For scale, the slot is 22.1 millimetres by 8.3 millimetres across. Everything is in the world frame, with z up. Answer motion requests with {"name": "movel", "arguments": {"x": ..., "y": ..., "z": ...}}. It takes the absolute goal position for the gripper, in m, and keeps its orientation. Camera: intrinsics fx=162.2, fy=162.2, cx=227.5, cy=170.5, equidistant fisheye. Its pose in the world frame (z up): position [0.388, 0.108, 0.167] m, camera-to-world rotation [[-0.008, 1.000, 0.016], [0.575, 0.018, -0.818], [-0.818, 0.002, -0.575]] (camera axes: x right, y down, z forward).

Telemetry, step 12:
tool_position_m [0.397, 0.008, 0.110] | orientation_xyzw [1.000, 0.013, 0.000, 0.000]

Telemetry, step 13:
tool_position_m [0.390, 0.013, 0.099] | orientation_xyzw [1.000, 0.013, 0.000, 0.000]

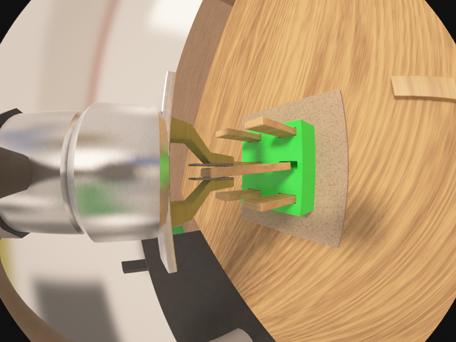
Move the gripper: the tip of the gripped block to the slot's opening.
{"name": "movel", "arguments": {"x": 0.389, "y": 0.013, "z": 0.091}}

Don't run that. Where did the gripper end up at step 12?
[0.397, 0.008, 0.110]

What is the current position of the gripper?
[0.390, 0.013, 0.099]
